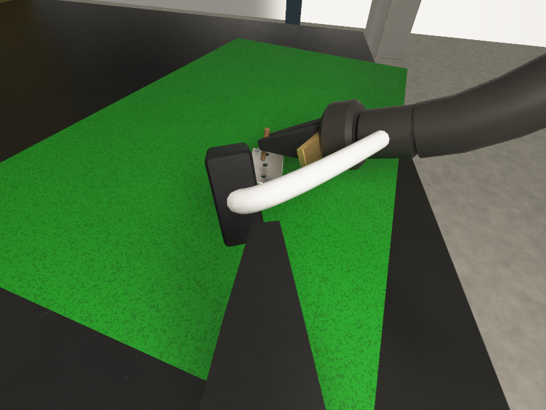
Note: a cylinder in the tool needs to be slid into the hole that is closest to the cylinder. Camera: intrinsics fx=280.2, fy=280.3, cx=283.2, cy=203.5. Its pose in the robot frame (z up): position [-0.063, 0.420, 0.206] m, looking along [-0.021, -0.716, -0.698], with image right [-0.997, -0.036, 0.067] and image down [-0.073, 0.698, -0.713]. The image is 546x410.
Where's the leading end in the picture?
(262, 160)
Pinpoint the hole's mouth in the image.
(265, 164)
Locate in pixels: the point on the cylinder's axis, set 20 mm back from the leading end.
(264, 146)
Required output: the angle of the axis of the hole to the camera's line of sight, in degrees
53
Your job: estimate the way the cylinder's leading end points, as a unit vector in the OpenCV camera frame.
[-0.17, 0.65, 0.74]
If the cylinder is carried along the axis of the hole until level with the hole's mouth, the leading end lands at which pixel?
(262, 164)
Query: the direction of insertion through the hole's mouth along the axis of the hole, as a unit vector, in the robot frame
[0.00, 0.00, -1.00]
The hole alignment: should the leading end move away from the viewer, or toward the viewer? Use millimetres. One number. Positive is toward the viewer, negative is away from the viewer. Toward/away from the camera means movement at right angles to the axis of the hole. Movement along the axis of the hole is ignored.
0.9
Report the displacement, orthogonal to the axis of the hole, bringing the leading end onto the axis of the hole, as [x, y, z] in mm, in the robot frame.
[-2.8, 0.7, 0.0]
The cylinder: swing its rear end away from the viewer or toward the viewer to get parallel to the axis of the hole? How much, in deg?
4° away
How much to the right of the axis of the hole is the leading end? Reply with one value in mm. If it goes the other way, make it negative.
-2.8
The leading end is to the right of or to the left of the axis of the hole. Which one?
left
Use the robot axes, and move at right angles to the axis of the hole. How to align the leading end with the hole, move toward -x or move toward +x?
-x
